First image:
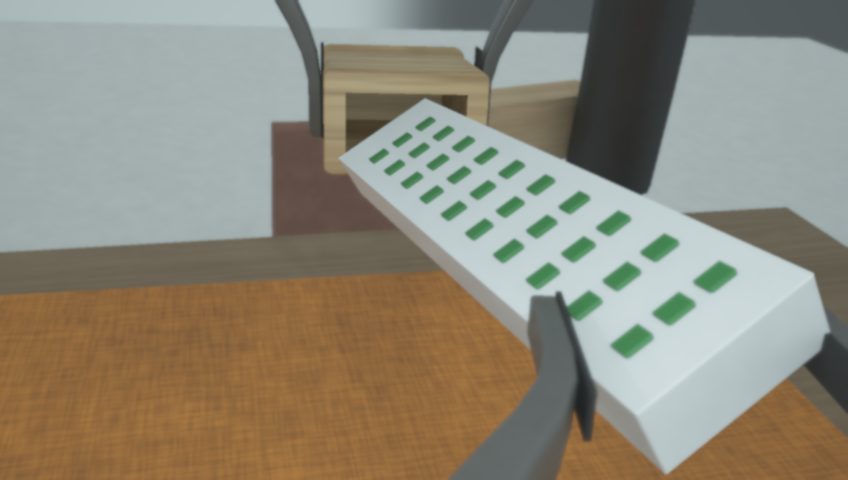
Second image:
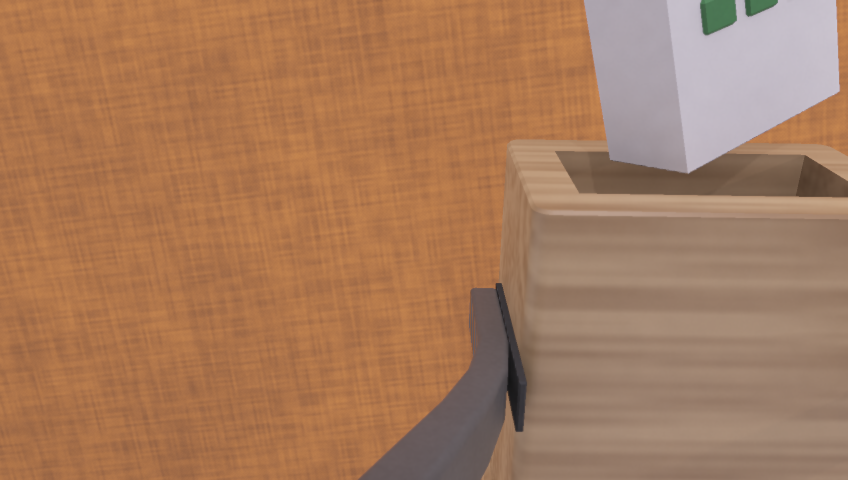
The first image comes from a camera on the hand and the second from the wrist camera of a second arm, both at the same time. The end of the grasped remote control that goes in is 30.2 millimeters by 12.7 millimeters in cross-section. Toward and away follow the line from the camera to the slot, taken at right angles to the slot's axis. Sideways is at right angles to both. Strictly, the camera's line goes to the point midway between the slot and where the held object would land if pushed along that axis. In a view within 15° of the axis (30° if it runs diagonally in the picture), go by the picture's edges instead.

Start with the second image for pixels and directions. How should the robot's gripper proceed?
Tilt the grasped remote control's back end 14° right and 6° farther from the camera, pivoting on its leading end. Roll it 32° clockwise, as seen from its back end. Shift the grasped remote control 2.0 mm left and 6.5 mm closer to the camera. Then push it straight in.

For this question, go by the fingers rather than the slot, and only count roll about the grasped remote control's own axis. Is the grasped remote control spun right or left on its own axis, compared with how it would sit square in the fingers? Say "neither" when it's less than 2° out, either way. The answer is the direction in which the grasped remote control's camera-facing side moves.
right
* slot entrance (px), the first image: (406, 124)
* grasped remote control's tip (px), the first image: (392, 146)
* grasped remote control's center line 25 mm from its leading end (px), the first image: (425, 167)
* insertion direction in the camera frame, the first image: [-0.12, -0.35, 0.93]
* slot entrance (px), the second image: (701, 172)
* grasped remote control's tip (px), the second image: (725, 126)
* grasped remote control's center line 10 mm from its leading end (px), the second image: (718, 52)
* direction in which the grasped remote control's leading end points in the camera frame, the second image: [0.25, 0.89, 0.38]
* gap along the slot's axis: 4.8 mm
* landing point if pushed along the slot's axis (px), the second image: (719, 161)
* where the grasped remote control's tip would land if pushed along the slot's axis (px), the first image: (391, 142)
